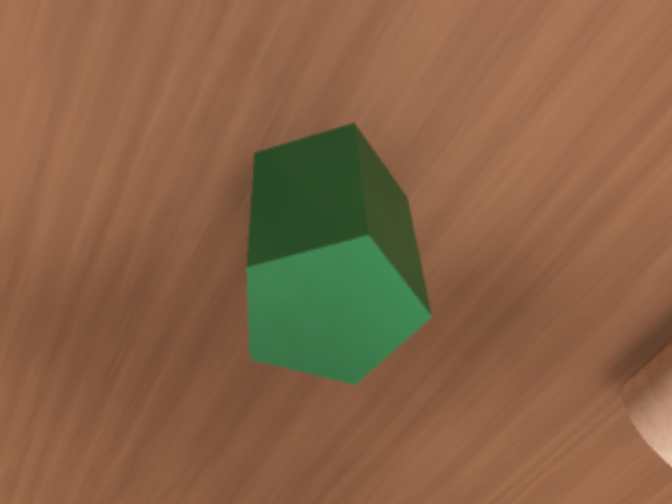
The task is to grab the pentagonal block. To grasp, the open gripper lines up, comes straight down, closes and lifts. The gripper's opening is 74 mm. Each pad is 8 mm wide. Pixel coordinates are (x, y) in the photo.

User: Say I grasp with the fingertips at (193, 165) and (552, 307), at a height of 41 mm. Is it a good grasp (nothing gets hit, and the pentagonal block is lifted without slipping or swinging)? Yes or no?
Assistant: No
